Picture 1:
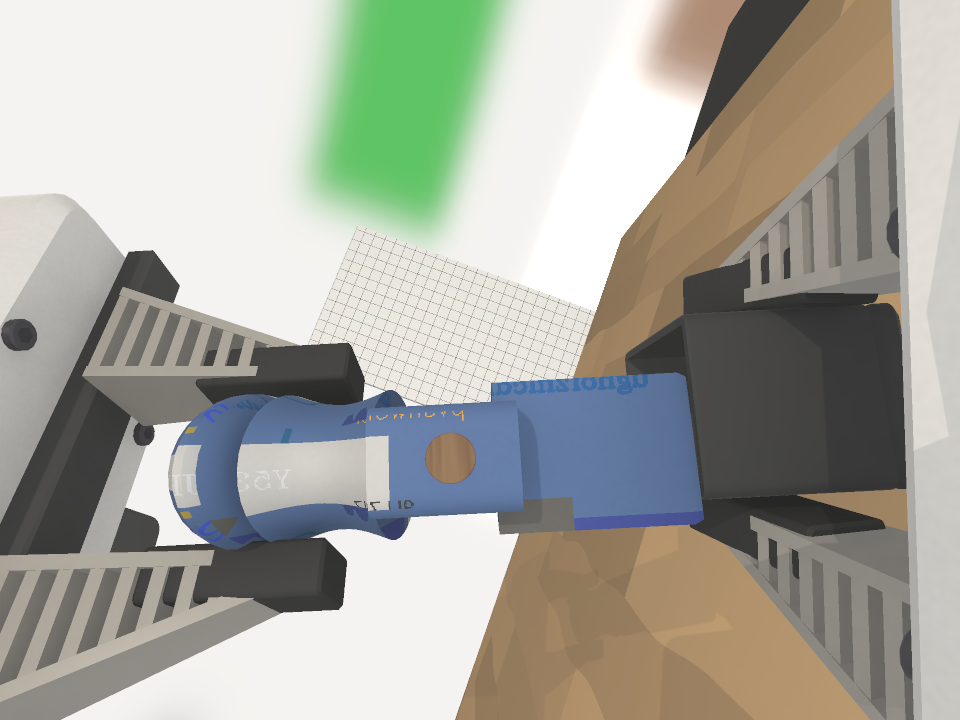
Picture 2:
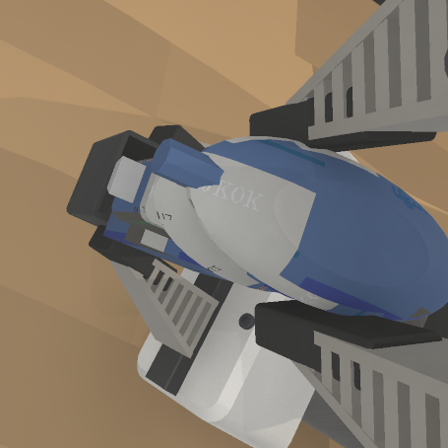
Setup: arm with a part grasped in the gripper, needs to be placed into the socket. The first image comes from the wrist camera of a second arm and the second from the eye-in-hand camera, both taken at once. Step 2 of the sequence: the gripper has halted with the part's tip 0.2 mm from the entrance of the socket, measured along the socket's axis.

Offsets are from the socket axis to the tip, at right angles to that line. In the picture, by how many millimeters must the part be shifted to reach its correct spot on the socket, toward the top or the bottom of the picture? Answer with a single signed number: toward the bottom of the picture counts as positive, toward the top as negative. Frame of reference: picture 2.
-6 mm
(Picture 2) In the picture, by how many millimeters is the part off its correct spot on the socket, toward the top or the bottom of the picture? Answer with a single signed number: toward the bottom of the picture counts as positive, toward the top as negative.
+6 mm
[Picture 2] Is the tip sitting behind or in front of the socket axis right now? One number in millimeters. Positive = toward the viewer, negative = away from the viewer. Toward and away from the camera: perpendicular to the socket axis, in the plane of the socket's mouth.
1
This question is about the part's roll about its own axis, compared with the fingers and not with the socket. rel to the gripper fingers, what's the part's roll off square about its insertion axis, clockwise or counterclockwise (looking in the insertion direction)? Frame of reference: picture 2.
clockwise
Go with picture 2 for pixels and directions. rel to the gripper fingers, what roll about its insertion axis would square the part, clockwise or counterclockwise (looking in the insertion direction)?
counterclockwise
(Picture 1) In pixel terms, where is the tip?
[663, 448]
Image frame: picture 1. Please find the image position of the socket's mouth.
[656, 411]
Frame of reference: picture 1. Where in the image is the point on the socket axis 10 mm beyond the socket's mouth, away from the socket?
[596, 414]
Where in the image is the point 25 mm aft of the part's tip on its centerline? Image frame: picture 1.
[509, 457]
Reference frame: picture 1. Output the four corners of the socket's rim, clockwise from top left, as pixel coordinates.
[626, 359], [681, 324], [700, 488], [638, 475]
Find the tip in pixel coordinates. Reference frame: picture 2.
[159, 218]
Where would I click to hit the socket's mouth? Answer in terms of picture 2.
[162, 195]
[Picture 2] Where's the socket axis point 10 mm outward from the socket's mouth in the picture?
[178, 195]
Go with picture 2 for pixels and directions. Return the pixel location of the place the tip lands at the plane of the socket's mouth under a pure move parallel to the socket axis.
[159, 218]
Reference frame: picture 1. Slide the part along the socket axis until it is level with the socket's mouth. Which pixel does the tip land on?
[664, 448]
